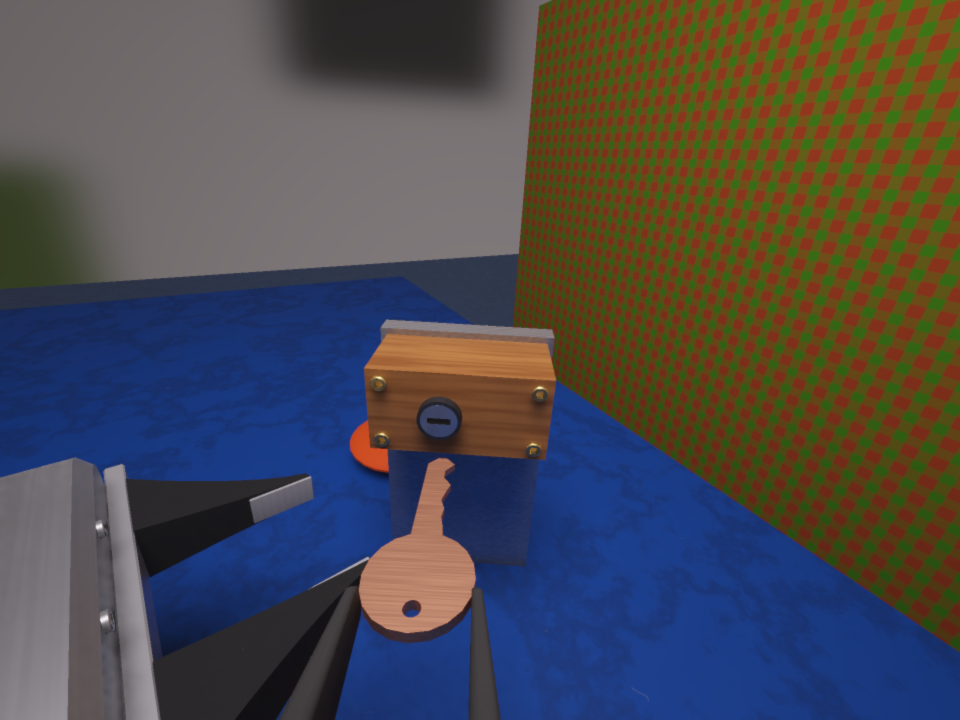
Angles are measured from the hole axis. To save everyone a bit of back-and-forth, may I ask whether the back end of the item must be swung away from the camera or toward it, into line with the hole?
Away

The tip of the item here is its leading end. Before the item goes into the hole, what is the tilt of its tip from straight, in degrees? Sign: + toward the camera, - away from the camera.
-2°

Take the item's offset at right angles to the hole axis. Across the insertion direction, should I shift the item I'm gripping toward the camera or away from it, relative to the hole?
I should shift it away from the camera.

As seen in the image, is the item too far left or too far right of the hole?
Too far right
